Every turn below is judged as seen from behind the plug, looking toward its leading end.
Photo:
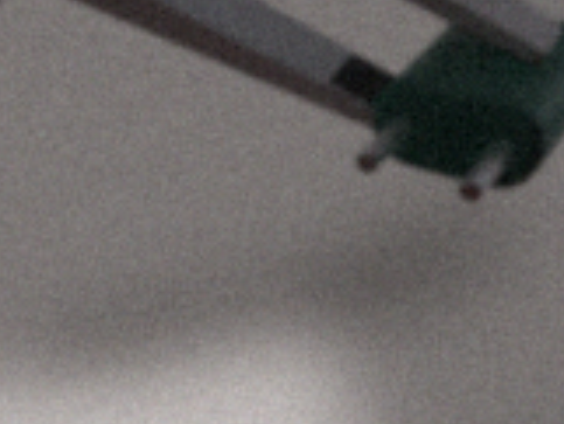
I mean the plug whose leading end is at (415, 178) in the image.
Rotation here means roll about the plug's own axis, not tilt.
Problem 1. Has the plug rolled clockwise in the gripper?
yes
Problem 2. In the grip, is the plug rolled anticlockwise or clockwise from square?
clockwise
